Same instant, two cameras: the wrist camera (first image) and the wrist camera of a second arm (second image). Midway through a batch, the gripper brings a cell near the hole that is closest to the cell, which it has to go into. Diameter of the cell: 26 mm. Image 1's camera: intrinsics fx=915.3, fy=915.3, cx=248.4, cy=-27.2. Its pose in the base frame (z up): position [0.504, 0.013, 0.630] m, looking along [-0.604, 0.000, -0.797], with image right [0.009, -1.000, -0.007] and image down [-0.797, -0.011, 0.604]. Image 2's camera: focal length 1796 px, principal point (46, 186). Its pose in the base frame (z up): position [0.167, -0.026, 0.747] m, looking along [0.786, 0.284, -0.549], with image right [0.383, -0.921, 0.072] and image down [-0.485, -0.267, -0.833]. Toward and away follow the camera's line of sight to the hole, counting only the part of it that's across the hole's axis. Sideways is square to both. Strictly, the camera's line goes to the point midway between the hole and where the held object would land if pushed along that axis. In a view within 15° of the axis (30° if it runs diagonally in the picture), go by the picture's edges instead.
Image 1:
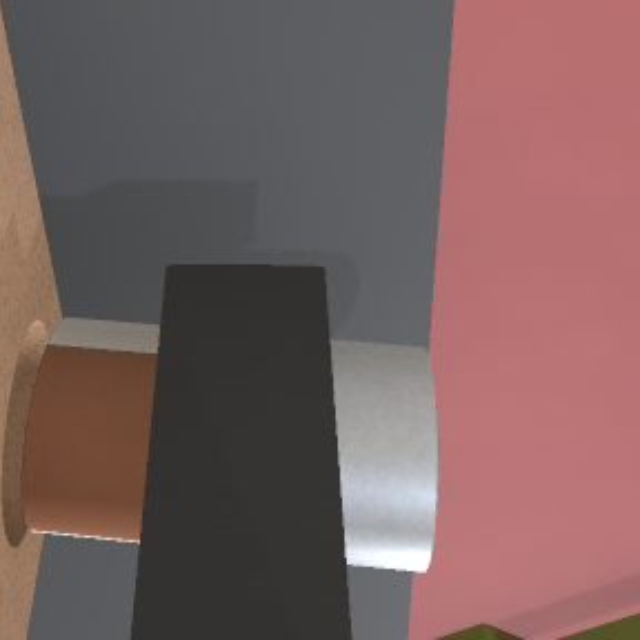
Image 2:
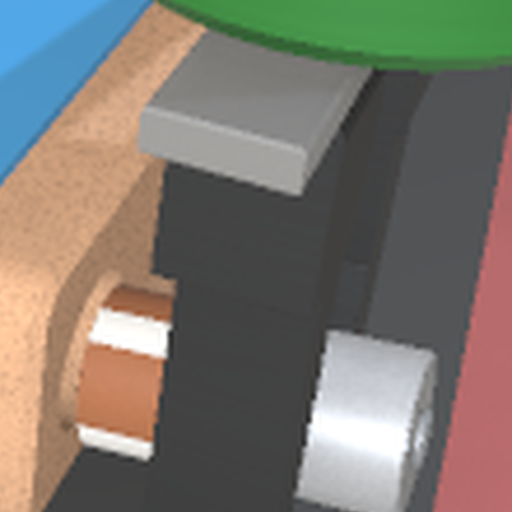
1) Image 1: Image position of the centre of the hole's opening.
(28, 428)

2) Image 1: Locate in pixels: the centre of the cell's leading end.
(50, 419)

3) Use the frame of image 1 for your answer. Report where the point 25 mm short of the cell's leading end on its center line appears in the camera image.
(235, 436)

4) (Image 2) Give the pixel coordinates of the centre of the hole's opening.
(91, 348)

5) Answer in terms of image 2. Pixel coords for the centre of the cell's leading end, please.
(103, 363)

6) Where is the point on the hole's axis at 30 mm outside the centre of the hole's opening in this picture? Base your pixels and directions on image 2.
(272, 405)

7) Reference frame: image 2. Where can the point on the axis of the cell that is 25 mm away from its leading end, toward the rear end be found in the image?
(256, 399)

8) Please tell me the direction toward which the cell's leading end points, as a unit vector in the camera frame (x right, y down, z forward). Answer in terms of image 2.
[-0.93, -0.19, 0.32]

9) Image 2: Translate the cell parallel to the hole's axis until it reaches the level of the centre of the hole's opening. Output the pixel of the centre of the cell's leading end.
(89, 358)

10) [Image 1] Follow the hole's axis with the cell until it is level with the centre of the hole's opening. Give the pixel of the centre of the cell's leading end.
(31, 418)

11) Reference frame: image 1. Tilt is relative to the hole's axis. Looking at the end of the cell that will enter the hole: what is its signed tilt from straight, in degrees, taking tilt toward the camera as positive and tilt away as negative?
-3°

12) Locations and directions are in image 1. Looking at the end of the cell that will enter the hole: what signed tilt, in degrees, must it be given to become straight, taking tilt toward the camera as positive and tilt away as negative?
3°

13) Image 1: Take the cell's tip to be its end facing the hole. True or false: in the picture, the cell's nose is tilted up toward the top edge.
True

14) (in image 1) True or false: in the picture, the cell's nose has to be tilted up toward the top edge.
False

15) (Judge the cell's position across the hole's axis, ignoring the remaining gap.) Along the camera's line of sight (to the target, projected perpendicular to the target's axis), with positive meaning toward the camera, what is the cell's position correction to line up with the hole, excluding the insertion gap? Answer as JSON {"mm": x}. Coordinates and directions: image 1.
{"mm": 1}

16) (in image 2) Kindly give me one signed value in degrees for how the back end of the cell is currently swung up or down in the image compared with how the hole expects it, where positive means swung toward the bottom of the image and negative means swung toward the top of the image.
-4°

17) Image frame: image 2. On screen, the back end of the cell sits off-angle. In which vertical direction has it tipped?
Up
